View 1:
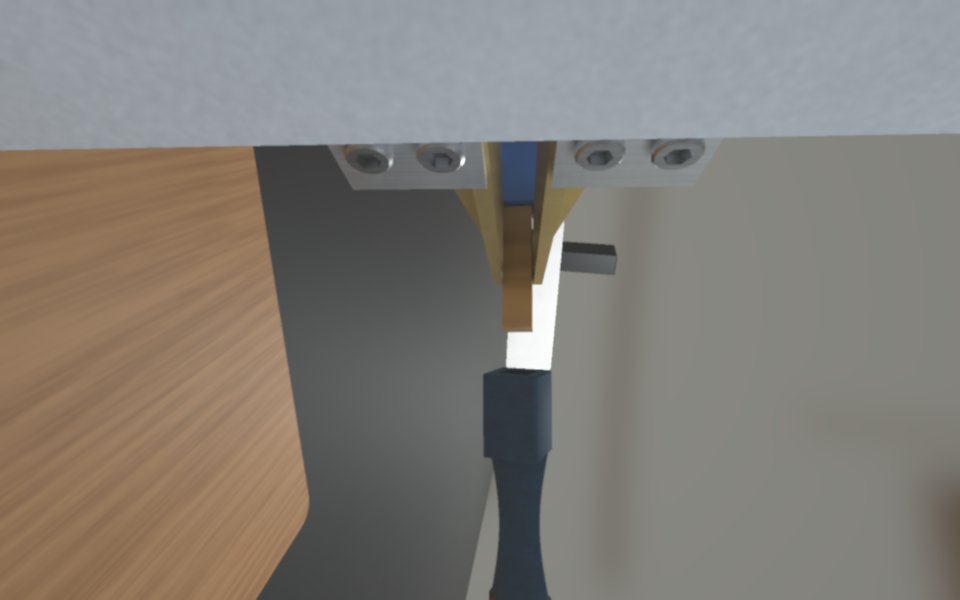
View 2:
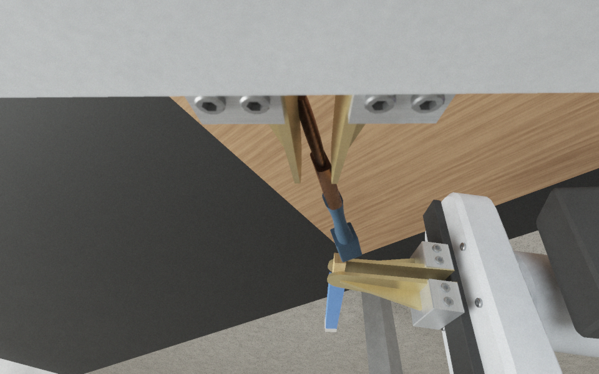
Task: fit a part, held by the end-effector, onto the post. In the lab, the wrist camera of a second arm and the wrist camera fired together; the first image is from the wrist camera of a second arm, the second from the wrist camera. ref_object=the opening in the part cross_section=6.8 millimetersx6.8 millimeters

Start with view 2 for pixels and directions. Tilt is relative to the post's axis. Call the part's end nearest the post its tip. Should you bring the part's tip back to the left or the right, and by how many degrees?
The left, 14°
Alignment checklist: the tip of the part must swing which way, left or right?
left
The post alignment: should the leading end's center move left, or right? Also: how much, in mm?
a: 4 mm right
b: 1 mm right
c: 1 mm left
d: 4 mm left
d
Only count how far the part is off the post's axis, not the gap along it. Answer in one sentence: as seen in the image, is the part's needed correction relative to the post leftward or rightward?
Its needed correction is leftward.
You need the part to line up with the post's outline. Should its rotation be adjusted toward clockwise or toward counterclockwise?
It should be adjusted toward clockwise.
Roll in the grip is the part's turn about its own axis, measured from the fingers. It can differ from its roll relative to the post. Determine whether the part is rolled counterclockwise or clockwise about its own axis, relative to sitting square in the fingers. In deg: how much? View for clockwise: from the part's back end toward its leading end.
17° counterclockwise
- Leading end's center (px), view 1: (517, 371)
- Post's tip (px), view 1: (518, 329)
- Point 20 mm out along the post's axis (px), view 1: (517, 421)
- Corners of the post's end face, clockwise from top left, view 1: (502, 327), (532, 327), (533, 332), (504, 332)
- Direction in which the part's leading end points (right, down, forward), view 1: [-0.01, -1.00, 0.00]
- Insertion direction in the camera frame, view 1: [0.02, -0.97, 0.24]
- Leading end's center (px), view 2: (348, 250)
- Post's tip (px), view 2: (340, 258)
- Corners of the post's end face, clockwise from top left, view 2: (334, 252), (345, 253), (346, 263), (334, 263)
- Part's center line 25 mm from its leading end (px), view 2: (341, 225)
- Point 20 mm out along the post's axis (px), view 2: (342, 240)
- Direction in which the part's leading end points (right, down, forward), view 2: [0.27, 0.64, 0.72]
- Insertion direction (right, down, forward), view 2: [0.04, 0.65, 0.75]
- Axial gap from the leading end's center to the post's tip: 10 mm
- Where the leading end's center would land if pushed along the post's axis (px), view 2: (347, 258)
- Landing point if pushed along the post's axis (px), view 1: (518, 326)
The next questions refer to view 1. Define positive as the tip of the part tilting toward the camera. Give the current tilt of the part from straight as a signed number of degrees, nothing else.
14
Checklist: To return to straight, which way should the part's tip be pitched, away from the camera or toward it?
The tip should be pitched 14° away from the camera.
